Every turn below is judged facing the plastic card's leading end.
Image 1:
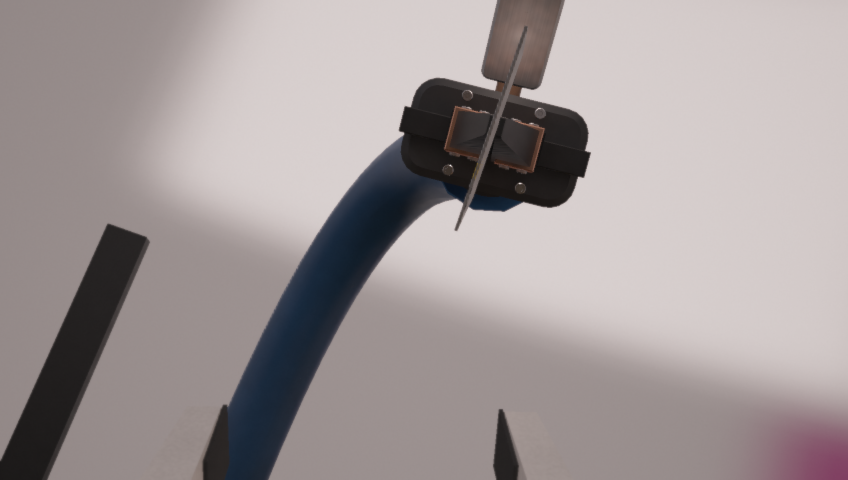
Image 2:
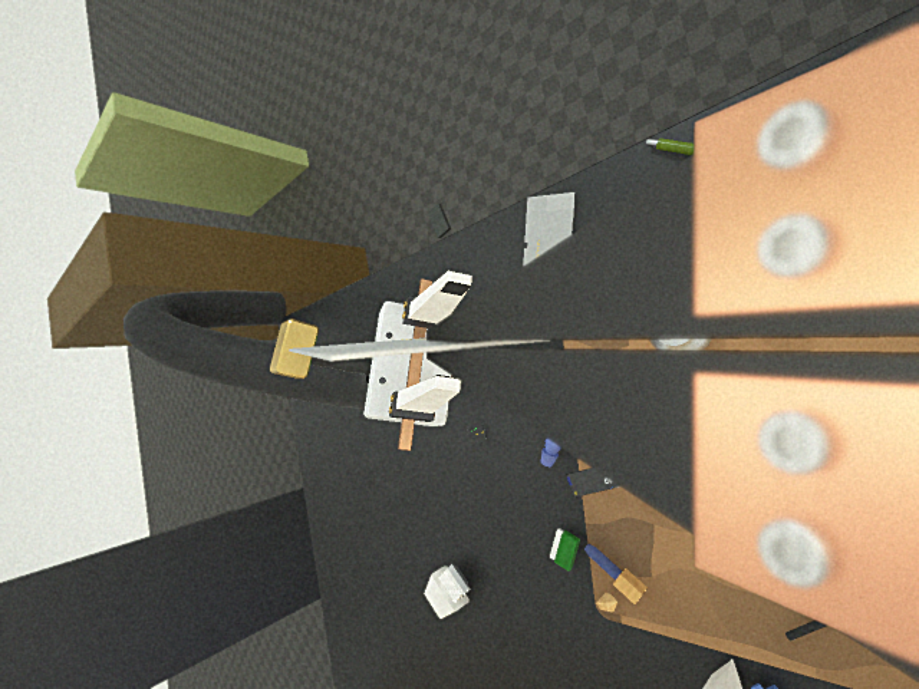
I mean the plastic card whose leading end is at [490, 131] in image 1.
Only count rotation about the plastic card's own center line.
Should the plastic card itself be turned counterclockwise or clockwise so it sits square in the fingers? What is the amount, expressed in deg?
5° counterclockwise

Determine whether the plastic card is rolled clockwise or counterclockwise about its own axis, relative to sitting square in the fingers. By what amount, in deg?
5° clockwise
